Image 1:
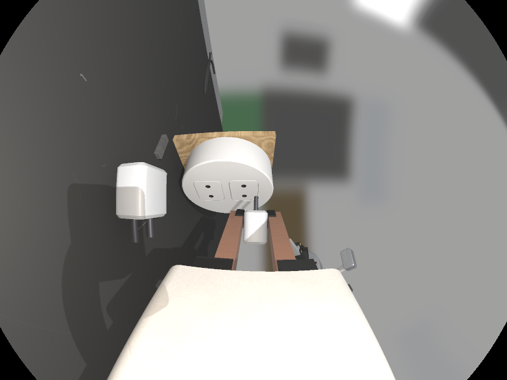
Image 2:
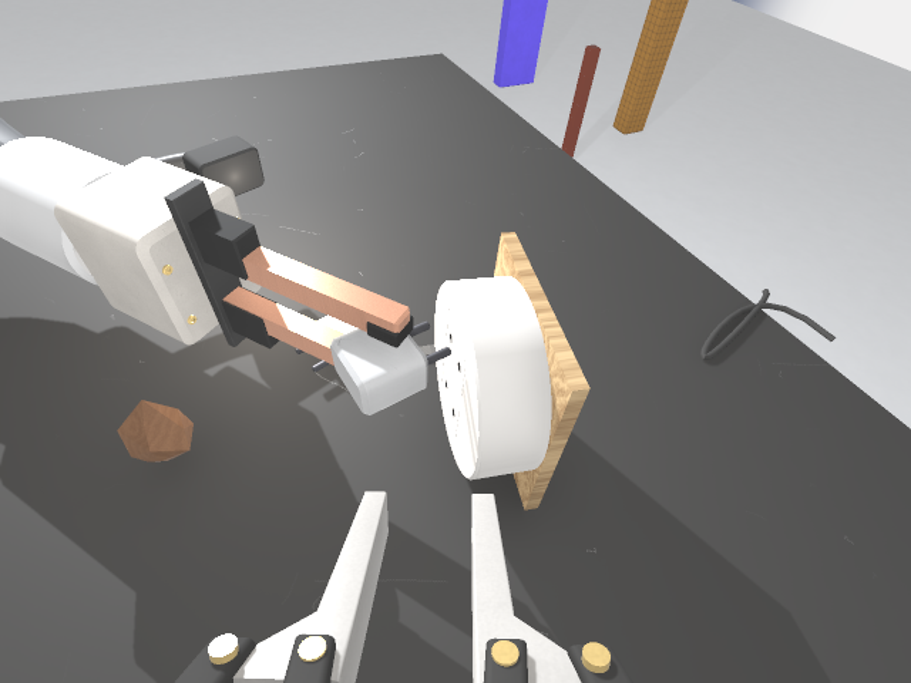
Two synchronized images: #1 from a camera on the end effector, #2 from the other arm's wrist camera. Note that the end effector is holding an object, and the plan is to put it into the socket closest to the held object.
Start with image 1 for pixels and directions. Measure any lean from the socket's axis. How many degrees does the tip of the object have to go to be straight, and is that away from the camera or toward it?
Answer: 21°, away from the camera

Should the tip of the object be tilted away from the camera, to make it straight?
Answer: Yes

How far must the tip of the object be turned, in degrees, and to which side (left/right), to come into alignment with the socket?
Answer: 3 degrees, left

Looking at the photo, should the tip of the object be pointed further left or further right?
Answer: It should be pointed further left.

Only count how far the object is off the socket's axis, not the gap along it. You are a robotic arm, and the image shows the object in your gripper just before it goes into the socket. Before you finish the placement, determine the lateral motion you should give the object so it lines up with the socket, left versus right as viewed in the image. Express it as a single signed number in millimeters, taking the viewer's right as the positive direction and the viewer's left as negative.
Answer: -13 mm

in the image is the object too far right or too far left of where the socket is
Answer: too far right
